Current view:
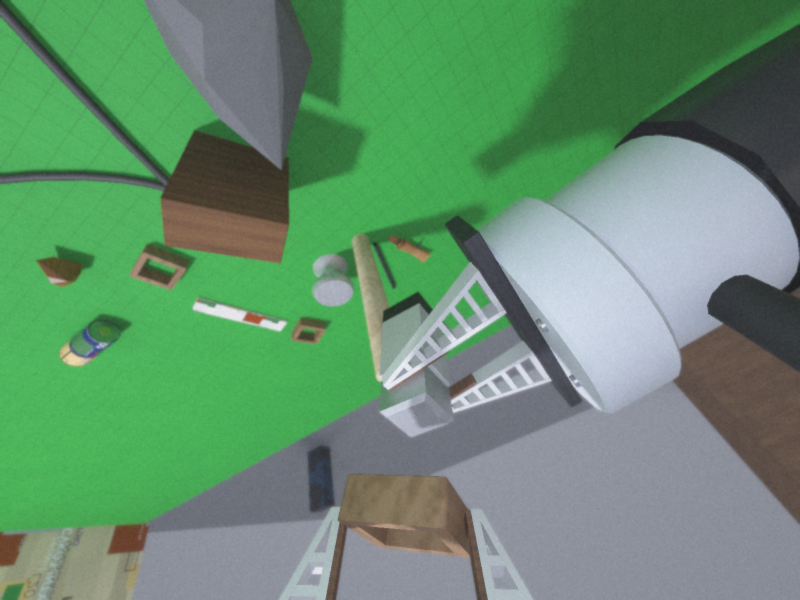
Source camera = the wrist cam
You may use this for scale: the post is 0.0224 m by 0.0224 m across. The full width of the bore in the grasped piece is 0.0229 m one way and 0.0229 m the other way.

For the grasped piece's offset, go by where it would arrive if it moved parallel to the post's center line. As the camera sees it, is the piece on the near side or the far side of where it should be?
the near side

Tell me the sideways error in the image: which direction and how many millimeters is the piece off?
Left, 3.3 mm

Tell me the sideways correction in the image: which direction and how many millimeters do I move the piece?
Right, 3.3 mm

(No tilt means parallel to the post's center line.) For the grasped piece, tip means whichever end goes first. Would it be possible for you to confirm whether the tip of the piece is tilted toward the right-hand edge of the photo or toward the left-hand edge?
It is tilted toward the right-hand edge.

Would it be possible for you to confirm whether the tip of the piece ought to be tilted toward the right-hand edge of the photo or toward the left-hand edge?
It ought to be tilted toward the left-hand edge.

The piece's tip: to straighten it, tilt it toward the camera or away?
Away, by 6°.
